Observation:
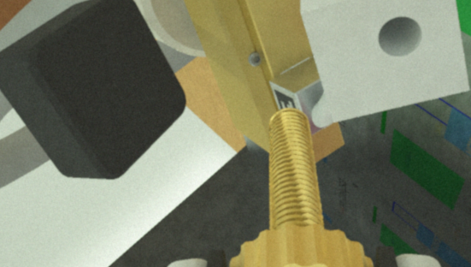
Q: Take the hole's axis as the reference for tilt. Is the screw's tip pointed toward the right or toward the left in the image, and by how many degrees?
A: Toward the left, 3°
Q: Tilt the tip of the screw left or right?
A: Right
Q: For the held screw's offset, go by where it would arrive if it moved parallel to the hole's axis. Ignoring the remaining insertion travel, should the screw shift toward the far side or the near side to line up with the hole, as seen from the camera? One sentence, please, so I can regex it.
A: It should shift toward the near side.
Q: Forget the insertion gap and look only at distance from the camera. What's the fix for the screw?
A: Move it toward the camera.
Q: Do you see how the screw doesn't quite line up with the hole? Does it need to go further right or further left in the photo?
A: It needs to go further right.
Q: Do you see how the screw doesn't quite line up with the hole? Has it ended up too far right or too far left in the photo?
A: It's ended up too far left.
